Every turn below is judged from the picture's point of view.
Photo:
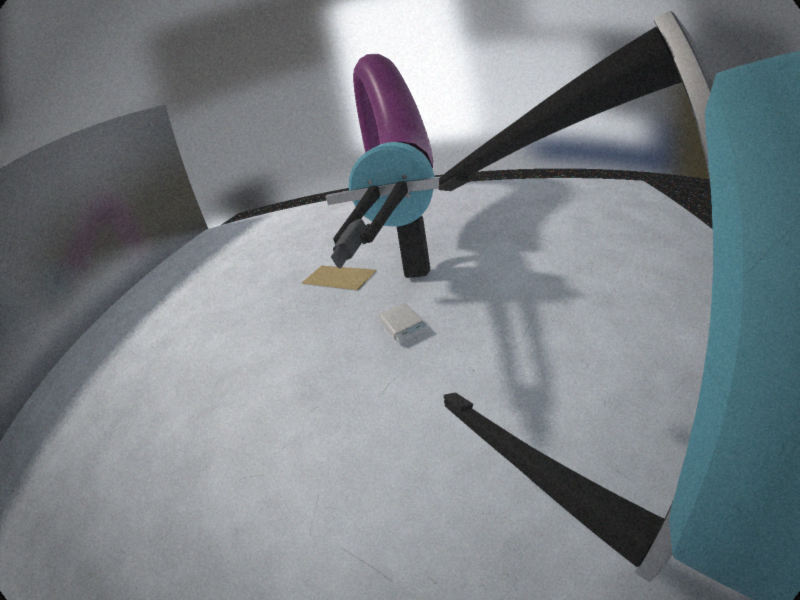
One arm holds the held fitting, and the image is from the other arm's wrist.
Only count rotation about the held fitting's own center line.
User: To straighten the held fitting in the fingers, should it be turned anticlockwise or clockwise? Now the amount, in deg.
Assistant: clockwise, 17°
